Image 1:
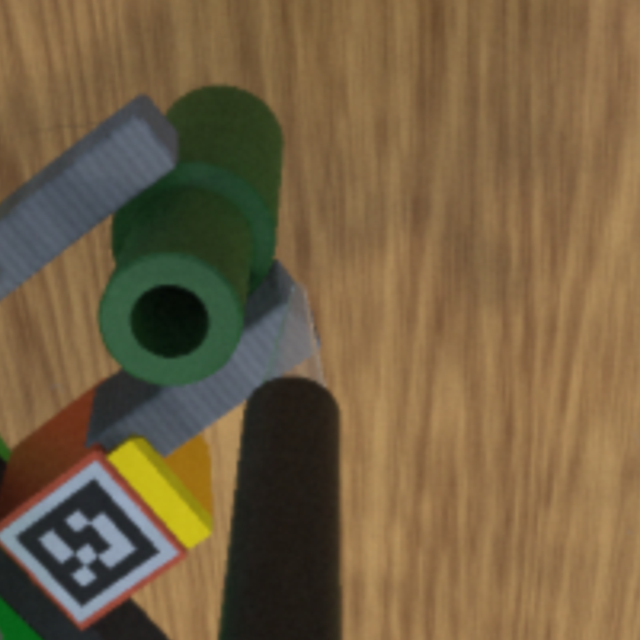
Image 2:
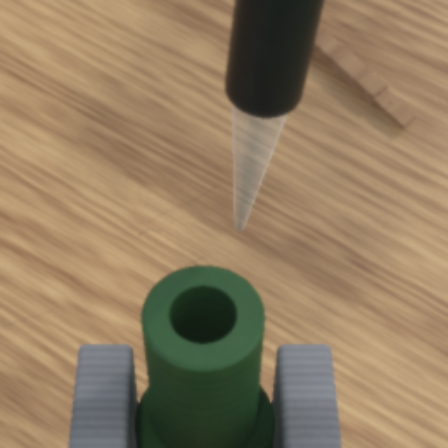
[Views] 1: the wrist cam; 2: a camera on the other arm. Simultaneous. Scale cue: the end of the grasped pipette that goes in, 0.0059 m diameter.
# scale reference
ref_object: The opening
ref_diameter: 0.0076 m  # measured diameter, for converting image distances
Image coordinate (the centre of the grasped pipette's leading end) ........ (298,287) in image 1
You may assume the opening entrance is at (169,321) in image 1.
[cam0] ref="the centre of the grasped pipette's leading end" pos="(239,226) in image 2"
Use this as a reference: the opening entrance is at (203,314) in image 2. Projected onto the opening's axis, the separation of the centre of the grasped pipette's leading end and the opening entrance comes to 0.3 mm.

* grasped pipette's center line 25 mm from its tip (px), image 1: (291,421)
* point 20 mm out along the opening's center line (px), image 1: (146,406)
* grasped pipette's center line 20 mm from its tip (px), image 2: (258,117)
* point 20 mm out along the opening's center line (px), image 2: (201,201)
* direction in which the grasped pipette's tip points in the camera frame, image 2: [-0.07, 0.52, 0.85]
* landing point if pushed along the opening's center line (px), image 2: (239,227)
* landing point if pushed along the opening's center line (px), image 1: (298,286)
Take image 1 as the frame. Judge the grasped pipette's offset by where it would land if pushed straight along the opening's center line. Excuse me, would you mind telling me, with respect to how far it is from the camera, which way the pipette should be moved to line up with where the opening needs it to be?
Farther from the camera
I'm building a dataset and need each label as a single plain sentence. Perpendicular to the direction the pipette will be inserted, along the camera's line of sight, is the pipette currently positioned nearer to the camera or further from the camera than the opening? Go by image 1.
It is positioned nearer to the camera.
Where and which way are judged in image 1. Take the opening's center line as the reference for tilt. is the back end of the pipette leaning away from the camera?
yes
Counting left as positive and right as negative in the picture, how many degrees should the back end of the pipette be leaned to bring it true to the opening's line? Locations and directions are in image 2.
4°
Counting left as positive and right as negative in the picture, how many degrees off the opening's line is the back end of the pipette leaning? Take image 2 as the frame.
-4°
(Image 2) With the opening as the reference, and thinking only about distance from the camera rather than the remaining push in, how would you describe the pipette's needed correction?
Closer to the camera
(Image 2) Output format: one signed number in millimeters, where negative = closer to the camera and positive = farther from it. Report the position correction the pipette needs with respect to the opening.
-12.1
